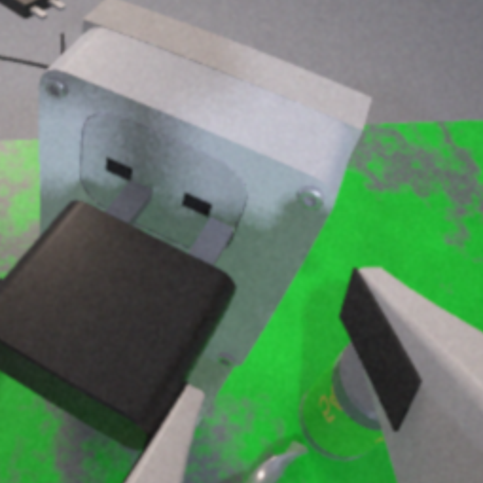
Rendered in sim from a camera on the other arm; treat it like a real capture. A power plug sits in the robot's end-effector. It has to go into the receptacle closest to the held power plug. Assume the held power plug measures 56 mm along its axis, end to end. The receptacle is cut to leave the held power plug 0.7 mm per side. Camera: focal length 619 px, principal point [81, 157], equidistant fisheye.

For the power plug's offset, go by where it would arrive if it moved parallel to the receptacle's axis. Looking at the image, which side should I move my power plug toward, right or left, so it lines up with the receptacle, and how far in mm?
Left, 8 mm
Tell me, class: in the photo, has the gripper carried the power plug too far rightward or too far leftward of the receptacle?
It has carried it too far rightward.
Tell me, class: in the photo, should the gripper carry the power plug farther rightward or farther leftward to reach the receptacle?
It should carry it farther leftward.
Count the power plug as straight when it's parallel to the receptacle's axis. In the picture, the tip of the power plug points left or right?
right
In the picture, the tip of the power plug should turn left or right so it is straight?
left
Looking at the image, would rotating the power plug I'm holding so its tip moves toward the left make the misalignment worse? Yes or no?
No
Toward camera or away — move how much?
3 mm away from the camera.
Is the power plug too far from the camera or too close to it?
Too close to the camera, by 3 mm.
